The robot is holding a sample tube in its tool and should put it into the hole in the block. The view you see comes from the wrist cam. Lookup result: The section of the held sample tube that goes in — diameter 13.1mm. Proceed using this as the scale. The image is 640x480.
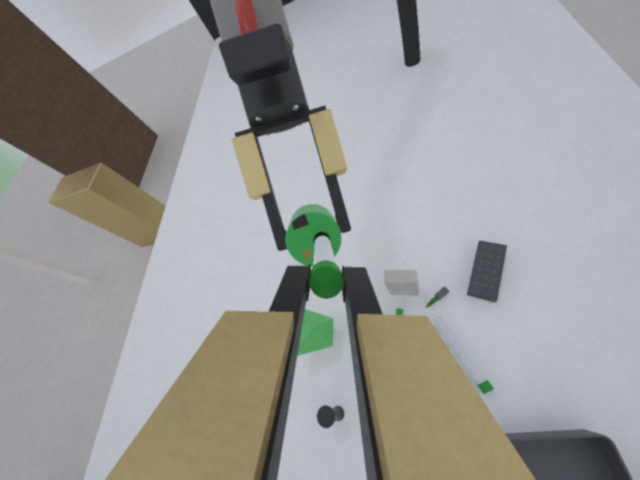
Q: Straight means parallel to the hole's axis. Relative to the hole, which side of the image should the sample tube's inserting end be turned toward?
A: Left

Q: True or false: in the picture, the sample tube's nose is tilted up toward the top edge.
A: False

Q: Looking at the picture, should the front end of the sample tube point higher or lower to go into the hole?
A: higher
